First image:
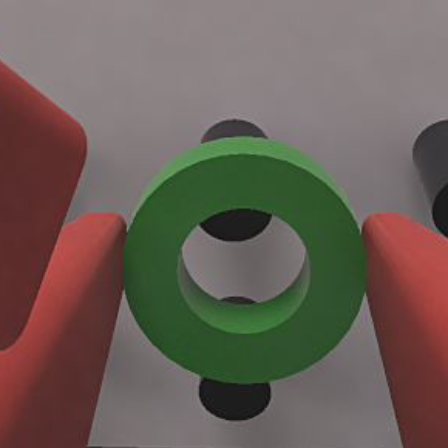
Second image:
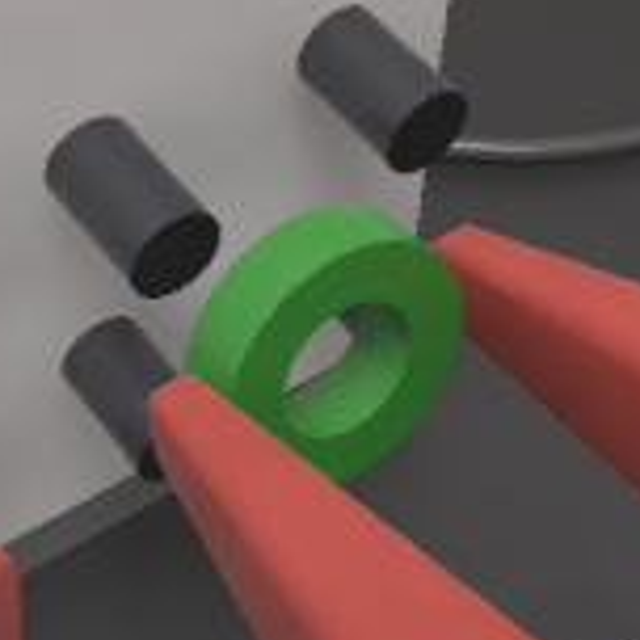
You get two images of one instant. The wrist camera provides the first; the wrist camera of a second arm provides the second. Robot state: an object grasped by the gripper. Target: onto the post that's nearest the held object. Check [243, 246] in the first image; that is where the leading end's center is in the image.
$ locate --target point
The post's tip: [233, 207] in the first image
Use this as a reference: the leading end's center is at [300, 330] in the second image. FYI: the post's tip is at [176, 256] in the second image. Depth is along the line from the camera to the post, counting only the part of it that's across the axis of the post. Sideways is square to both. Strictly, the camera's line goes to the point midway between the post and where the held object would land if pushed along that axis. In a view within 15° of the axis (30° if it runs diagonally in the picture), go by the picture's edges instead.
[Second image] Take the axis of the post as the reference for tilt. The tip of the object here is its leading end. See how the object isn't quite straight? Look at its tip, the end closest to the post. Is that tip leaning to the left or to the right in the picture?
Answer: Left

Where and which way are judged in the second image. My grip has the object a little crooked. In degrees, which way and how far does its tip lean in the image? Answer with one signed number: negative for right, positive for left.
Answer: 6°

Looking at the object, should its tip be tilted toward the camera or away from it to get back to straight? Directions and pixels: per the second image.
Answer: toward

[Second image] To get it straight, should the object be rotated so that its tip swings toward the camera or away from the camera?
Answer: Toward the camera

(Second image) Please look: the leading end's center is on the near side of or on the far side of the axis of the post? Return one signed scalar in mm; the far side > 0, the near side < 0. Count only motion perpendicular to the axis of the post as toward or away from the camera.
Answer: -6.6

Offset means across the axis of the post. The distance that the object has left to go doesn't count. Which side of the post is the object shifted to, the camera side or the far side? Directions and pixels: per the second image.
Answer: The camera side, 6.6 mm.

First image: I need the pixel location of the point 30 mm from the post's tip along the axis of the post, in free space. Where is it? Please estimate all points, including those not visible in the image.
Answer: [230, 304]

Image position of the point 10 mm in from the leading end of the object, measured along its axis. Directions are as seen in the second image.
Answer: [347, 368]

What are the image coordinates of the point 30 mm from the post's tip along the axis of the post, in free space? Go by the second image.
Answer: [301, 396]

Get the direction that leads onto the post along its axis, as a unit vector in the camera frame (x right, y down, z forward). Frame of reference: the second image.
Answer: [-0.59, -0.63, 0.50]

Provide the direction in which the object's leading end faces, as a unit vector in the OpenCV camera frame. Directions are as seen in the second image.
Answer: [-0.59, -0.48, 0.65]

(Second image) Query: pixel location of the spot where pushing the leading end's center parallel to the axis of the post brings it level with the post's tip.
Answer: [189, 208]

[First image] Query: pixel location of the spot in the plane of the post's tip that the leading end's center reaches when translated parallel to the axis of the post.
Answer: [244, 168]
